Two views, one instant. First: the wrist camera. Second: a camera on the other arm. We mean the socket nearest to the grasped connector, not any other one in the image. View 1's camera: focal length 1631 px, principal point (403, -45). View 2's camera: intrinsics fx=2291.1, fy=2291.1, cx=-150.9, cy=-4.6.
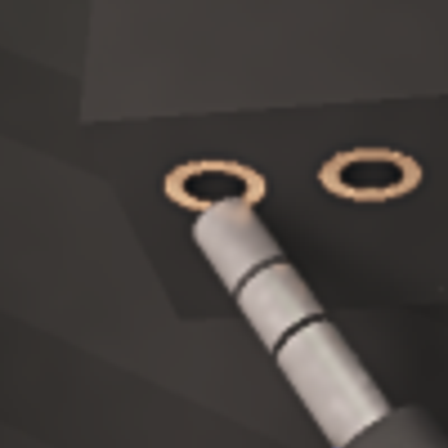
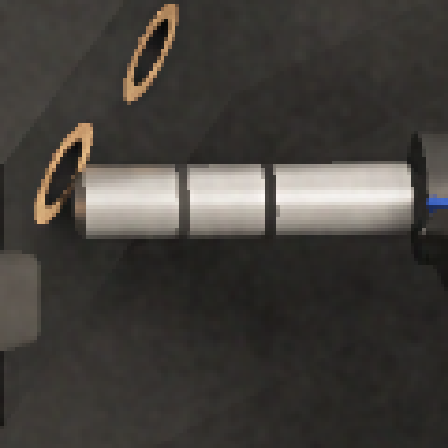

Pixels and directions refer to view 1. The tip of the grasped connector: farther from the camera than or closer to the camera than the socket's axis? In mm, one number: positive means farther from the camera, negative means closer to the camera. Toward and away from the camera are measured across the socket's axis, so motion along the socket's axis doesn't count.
3.2
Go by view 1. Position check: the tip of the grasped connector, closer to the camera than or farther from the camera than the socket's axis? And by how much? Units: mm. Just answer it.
3.2 mm farther
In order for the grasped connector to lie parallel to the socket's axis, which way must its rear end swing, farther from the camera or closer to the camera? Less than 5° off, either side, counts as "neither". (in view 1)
farther
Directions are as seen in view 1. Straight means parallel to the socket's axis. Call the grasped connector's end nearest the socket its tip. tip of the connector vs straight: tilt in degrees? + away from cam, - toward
+9.0°
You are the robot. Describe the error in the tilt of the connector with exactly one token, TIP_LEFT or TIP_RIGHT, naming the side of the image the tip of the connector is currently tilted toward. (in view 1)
TIP_LEFT
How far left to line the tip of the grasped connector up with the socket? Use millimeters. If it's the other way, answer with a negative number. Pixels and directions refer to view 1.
0.3
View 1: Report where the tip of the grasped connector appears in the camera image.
(217, 213)
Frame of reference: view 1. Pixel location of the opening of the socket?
(215, 186)
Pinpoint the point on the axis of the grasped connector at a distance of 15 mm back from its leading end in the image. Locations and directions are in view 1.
(293, 325)
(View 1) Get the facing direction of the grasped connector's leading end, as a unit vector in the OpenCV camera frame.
[-0.55, -0.62, 0.56]
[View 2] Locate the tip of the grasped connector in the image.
(73, 203)
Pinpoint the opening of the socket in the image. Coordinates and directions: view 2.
(63, 173)
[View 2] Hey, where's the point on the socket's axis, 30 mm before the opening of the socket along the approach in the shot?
(376, 330)
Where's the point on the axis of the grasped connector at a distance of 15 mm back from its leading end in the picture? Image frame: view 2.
(244, 200)
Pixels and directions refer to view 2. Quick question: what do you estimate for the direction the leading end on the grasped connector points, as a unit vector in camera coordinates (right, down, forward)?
[-1.00, 0.02, 0.08]
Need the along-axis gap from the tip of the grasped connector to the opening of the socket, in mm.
1.3
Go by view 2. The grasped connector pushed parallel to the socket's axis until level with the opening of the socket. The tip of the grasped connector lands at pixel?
(60, 196)
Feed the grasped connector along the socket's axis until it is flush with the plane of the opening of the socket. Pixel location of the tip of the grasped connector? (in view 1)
(217, 202)
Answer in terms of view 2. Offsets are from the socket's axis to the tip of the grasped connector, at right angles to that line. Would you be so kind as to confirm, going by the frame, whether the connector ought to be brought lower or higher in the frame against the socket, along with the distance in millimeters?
Higher, 2.0 mm
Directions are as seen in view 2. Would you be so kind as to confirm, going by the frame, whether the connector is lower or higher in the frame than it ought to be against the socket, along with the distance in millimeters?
Lower, 2.0 mm
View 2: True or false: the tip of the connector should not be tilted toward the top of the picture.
False
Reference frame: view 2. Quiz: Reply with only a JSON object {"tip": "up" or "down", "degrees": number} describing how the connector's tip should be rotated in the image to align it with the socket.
{"tip": "up", "degrees": 27.8}
